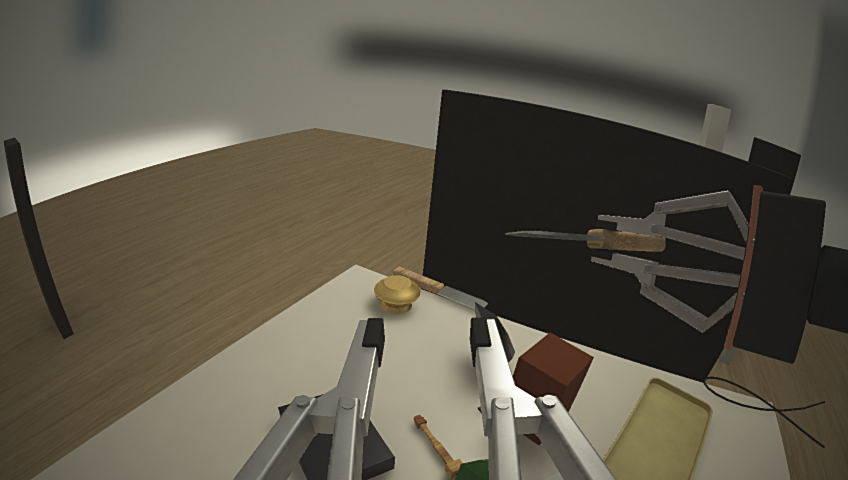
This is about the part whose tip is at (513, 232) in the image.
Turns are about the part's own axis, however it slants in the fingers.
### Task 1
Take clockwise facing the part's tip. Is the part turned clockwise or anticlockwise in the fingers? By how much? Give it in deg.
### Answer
anticlockwise, 10.6°
